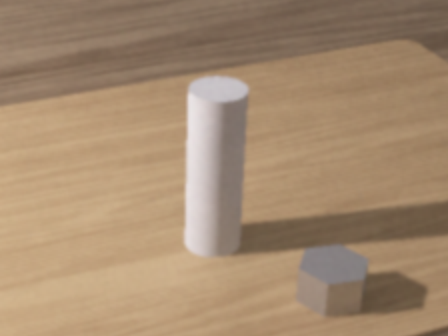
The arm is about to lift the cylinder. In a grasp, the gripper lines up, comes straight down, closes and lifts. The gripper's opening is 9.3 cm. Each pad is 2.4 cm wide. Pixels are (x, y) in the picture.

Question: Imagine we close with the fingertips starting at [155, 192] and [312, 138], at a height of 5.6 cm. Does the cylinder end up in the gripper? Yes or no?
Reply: No
